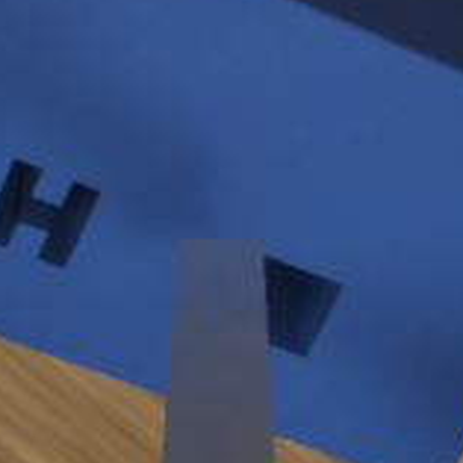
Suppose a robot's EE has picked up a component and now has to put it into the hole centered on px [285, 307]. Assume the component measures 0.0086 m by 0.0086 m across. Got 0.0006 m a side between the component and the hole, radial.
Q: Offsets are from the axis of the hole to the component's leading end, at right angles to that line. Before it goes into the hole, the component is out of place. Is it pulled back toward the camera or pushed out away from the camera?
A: Pulled back
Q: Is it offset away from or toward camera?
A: Toward
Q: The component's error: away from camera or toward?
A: Toward the camera.
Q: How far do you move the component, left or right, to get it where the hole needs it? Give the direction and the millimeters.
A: 6.2 mm right
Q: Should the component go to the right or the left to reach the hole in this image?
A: The right
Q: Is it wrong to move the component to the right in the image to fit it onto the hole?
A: No
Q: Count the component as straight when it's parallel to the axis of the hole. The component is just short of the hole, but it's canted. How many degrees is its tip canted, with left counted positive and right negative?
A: -4.3°
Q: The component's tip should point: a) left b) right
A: a
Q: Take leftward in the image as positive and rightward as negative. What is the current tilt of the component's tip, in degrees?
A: -4.3°
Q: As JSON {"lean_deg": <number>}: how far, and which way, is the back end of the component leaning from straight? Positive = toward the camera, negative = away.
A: {"lean_deg": 2.6}
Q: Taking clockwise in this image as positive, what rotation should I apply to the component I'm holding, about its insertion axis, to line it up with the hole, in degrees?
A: +24.8°
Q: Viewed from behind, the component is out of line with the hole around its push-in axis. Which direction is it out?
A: Counterclockwise
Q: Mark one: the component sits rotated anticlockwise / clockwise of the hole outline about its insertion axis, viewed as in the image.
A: anticlockwise
